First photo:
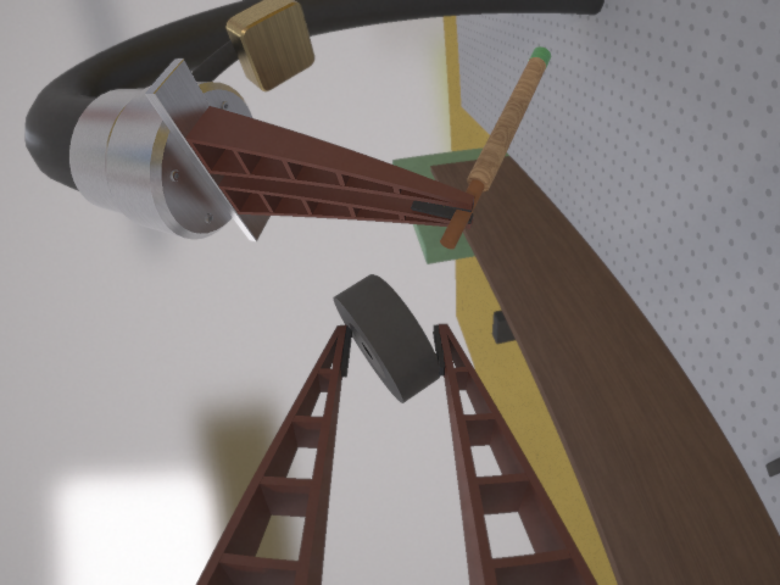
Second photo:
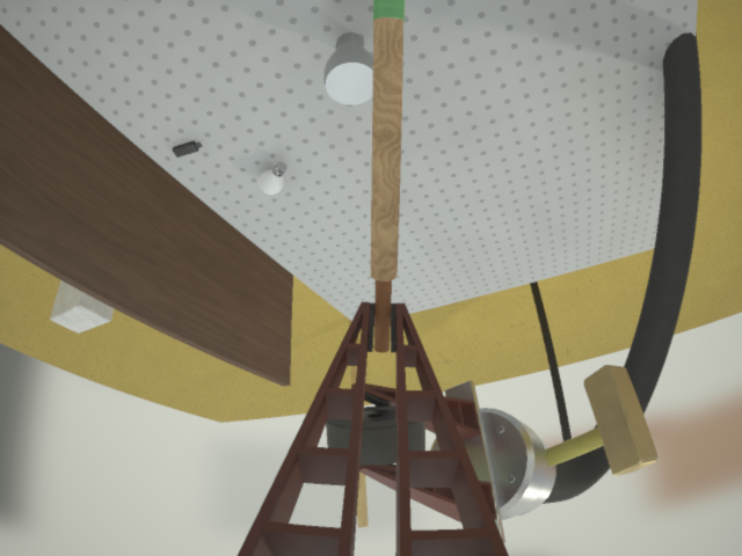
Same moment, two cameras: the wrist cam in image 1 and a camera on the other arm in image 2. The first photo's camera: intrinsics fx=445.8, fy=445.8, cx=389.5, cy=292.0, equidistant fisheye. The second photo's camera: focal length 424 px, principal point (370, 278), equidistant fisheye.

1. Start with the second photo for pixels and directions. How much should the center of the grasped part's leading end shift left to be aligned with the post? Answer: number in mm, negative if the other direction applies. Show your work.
Leading end at (375, 415), post at (381, 348)
Gap along the axis ≈ 34.0 mm
Pushed straight on, it lands at (376, 349)
Its miss has a component of 5.2 px left
Scale that way ≈ 2.6 px/mm
Offset = 5.2 / 2.6 = 2.0 mm
So: -2.0
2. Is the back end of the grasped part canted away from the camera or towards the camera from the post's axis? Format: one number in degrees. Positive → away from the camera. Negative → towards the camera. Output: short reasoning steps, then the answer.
Leading end at (375, 415)
10 mm back along its center line: (376, 437)
If it were straight, that would be at (374, 432)
The difference has a component of 7.3 px towards the camera
At about 1.55 px/mm, that's 7.3 / 1.55 = 4.7 mm
Its back end leans asin(4.7 / 10) = 28° that way, so its leading end points away from the camera
So: -28
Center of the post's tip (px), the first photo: (447, 244)
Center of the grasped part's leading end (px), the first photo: (404, 326)
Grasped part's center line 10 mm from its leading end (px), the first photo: (380, 342)
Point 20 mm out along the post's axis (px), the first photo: (423, 290)
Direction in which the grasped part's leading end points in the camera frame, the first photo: [0.83, -0.52, 0.21]
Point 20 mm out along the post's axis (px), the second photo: (380, 389)
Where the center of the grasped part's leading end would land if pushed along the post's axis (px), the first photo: (446, 246)
